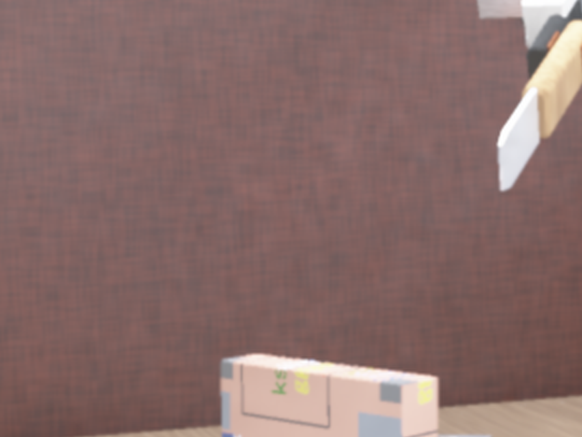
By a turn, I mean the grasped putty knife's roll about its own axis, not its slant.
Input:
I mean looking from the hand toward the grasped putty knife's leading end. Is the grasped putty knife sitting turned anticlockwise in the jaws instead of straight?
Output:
Yes
